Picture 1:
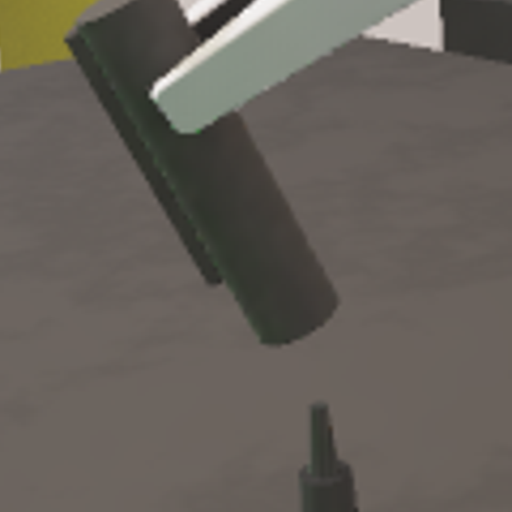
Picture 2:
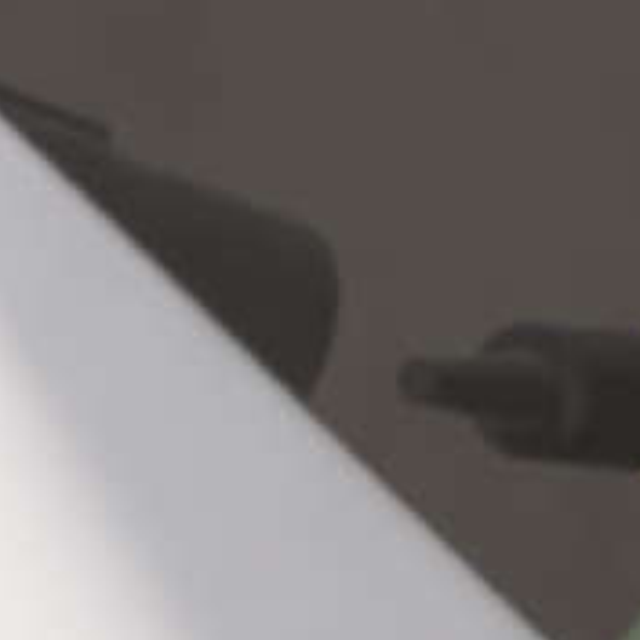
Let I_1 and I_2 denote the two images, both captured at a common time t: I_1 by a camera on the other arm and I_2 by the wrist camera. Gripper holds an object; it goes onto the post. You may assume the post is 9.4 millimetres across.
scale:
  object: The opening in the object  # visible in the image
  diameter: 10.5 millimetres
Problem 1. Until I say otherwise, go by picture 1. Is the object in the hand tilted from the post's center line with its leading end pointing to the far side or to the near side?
Far side
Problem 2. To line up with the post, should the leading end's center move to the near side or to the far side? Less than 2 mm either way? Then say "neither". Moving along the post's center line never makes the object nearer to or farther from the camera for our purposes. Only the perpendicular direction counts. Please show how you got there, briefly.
Picture 1: leading end at [299, 319], post at [318, 406]
Picture 2: leading end at [264, 337], post at [416, 381]
Let g be the gap along the axis, d the offset away from picture 1's camera, and s the offset to the right in picture 1
s ≈ -1.4 mm
In picture 1 it looks 13.2 mm out along the axis: 0.92 g + 0.4 d = 13.2
In picture 2 it looks 8.4 mm out along the axis: 0.59 g - 0.62 d - 0.52 s = 8.4
Solving: g = 14.0 mm, d = 0.9 mm
Answer: neither
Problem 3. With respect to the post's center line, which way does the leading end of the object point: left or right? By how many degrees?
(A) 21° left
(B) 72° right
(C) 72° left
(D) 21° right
D
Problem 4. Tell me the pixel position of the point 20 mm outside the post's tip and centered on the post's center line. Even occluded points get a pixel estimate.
[305, 282]
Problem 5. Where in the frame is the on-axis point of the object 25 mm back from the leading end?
[220, 178]
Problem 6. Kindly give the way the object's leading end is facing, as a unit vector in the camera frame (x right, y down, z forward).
[0.44, 0.80, 0.41]
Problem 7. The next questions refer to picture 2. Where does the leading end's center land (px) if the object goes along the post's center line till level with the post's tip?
[415, 352]
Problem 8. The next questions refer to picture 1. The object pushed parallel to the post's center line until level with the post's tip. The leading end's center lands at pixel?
[308, 404]
